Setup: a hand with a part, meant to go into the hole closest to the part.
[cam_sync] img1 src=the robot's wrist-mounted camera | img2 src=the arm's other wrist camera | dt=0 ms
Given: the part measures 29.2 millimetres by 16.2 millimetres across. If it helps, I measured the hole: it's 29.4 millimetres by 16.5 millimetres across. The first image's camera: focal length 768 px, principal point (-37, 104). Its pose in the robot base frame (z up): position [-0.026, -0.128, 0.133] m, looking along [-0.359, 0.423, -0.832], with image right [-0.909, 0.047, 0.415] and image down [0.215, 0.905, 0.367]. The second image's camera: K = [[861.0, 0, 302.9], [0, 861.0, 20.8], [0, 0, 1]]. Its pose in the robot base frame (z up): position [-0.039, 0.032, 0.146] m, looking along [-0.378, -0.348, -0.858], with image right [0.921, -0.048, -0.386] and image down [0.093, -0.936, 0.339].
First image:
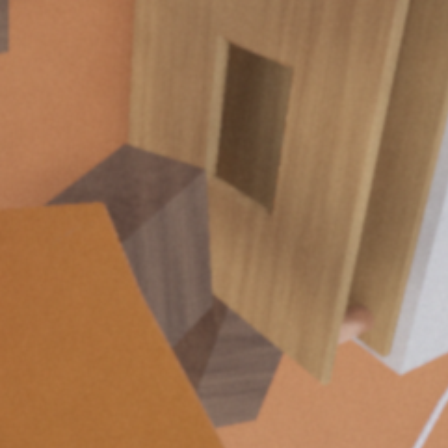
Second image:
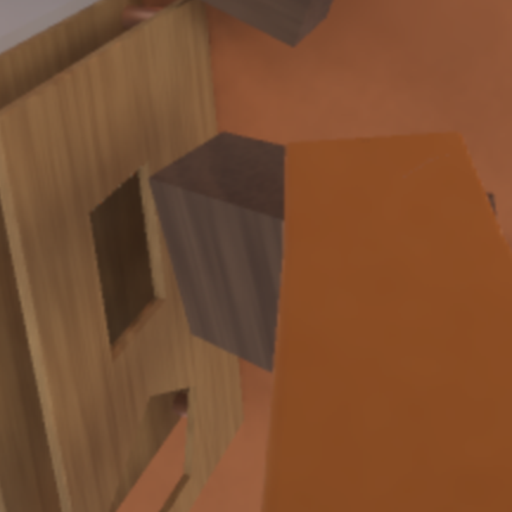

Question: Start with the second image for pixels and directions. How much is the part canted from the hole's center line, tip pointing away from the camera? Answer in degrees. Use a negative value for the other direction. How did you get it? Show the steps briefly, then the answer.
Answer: If it were straight, the part would be seen about 64° from end-on
It's seen about 45° from end-on
Its tail end leans 64 - 45 = 19° closer to the camera, so its tip points farther from the camera
Final answer: 19
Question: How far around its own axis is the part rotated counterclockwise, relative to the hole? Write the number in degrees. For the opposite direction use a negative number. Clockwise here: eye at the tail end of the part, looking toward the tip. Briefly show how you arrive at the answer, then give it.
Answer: Across its tip, its midline runs from (186, 153) to (226, 305)
Matched to the hole, that would run from (189, 151) to (223, 307)
So it's rolled about 3° counterclockwise
Final answer: 3
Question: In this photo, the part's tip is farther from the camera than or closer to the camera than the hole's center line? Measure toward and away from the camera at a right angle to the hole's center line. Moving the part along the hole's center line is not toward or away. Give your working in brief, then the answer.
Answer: The second image: tip at (207, 232), hole at (131, 259)
The first image: tip at (169, 224), hole at (244, 128)
Let g be the gap along the axis, d the offset away from the second image's camera, and s the offset downward in the second image
s ≈ -7.3 mm
In the second image it looks 10.8 mm out along the axis: 0.86 g + 0.51 d + 0.01 s = 10.8
In the first image it looks 12.5 mm across the axis (down is positive): -0.96 d - 0.27 s = 12.5
Solving: g = 19.1 mm, d = -11.0 mm
Final answer: Closer
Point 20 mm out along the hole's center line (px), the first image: (156, 154)
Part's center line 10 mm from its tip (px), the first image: (135, 254)
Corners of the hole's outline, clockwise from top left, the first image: (221, 40), (289, 70), (268, 217), (207, 177)
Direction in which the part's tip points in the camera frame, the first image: [0.72, -0.44, 0.54]
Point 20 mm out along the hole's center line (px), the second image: (228, 282)
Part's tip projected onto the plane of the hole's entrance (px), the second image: (110, 211)
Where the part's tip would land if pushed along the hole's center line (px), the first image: (251, 196)
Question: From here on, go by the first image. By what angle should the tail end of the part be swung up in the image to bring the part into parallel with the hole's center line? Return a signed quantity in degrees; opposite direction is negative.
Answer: 17
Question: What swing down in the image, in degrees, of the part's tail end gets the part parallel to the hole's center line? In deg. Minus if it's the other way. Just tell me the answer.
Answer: -17
